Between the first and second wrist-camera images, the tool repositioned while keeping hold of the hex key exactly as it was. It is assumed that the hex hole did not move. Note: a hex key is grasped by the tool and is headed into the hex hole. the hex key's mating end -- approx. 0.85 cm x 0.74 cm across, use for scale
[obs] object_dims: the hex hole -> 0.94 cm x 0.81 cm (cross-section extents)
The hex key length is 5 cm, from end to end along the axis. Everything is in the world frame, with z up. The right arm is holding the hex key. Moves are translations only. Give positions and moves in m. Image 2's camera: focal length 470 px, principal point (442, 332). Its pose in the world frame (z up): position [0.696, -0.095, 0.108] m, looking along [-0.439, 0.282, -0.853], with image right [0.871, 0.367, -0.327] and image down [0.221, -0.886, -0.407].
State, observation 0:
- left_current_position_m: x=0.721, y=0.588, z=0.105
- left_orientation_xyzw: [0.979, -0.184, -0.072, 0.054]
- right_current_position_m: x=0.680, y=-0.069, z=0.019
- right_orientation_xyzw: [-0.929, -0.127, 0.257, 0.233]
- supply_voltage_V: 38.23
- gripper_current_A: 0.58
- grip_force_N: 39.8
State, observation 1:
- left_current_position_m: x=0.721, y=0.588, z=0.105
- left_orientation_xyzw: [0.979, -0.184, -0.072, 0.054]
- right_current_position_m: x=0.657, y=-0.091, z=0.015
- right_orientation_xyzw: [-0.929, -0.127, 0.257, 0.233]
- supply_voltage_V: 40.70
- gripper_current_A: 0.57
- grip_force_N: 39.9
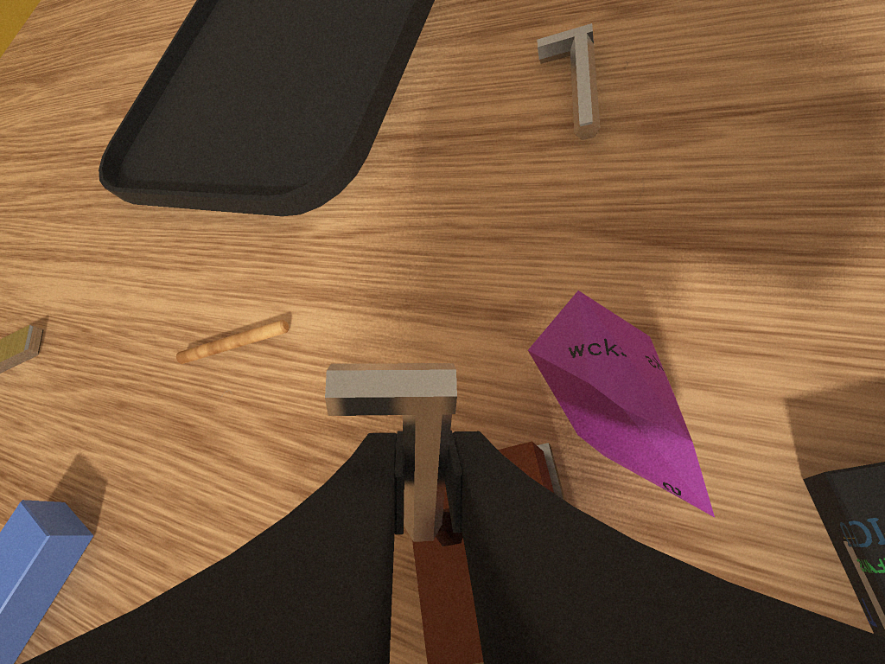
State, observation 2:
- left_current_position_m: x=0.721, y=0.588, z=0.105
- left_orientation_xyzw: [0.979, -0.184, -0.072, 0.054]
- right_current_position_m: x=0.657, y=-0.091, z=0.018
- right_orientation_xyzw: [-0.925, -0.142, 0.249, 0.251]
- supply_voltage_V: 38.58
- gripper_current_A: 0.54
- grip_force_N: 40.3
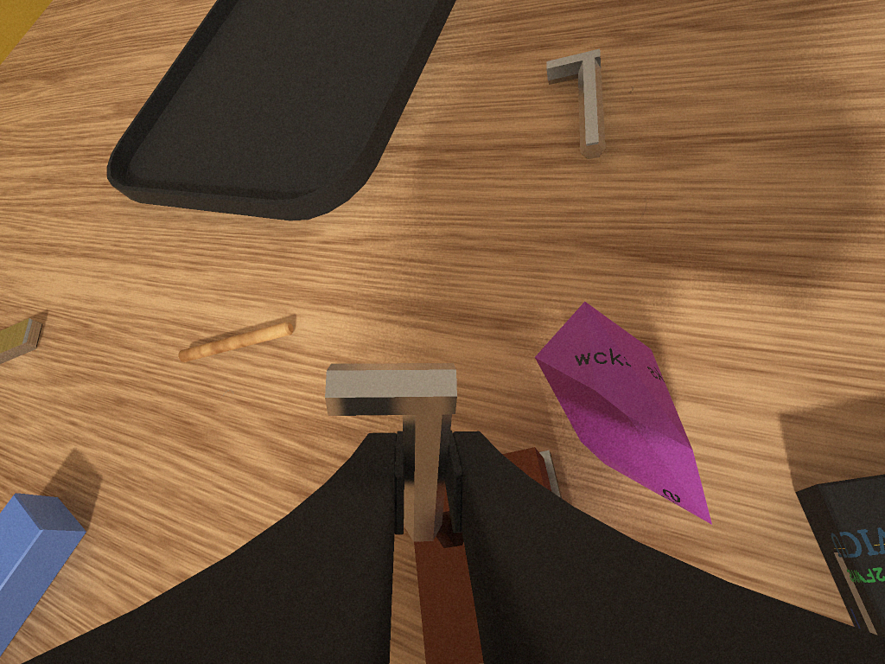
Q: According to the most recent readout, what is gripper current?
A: 0.54 A
